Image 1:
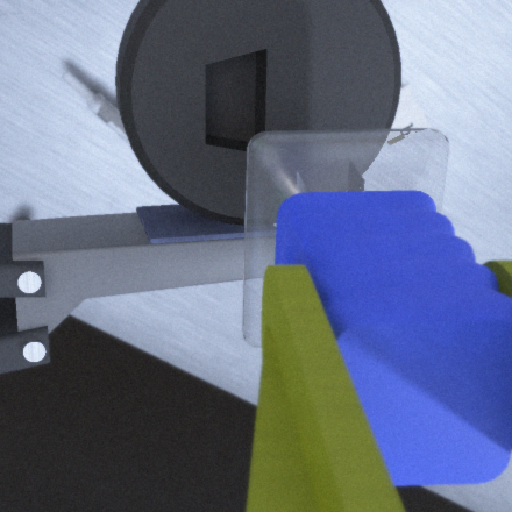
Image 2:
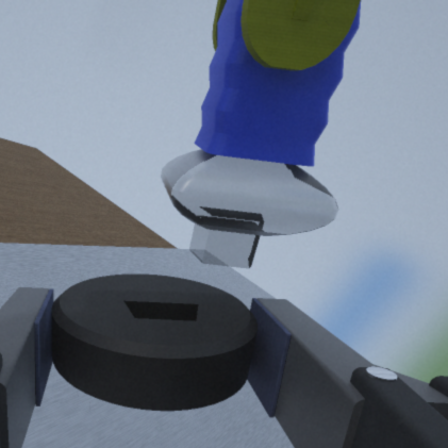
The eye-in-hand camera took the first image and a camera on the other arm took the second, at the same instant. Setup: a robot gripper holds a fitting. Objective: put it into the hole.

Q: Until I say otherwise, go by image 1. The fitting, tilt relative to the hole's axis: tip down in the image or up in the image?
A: Up
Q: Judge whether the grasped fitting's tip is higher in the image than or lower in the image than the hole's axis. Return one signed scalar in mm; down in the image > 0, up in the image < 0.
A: 17.1
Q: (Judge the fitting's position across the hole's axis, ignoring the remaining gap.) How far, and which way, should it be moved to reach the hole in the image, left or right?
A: 15.0 mm left
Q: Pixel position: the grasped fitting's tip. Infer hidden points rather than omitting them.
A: [320, 202]
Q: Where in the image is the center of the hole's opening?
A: [235, 103]
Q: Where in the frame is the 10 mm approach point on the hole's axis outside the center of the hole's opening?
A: [245, 114]
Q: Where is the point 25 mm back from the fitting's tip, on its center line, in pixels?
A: [347, 256]
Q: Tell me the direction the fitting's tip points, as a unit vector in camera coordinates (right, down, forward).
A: [-0.01, -0.41, 0.91]
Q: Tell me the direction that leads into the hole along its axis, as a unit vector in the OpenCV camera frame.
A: [-0.08, -0.34, 0.94]
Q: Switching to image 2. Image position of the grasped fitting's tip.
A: [222, 260]
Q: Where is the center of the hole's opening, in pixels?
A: [163, 310]
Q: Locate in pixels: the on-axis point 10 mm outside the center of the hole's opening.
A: [166, 274]
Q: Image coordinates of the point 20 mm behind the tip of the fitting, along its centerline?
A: [240, 188]
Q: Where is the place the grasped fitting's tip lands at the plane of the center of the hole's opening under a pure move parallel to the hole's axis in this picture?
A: [217, 294]
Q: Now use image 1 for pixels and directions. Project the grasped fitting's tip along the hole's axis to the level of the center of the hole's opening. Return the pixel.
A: [306, 187]
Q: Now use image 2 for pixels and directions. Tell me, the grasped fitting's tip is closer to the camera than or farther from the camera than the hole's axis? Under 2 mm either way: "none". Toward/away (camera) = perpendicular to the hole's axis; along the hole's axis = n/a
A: Farther
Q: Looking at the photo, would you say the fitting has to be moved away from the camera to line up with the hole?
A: No
